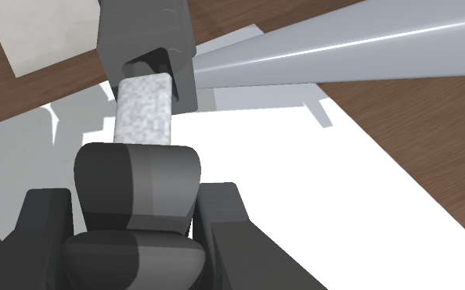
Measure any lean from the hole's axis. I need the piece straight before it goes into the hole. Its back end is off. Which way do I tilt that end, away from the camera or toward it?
Toward the camera.

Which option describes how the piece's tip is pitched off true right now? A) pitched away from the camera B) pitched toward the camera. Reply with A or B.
B

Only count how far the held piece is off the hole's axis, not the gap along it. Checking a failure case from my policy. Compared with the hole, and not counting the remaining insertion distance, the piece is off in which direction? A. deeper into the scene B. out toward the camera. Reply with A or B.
B

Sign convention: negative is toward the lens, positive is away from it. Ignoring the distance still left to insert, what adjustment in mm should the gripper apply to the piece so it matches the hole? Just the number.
5

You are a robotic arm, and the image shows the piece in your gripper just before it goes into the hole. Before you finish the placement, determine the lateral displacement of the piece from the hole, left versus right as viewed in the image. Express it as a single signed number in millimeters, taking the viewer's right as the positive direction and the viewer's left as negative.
-1 mm

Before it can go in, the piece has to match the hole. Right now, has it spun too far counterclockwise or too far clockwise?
clockwise

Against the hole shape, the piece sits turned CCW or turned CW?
CW

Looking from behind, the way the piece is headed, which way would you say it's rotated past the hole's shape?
Clockwise.

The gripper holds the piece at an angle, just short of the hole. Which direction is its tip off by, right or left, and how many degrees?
Right, 3.3 degrees
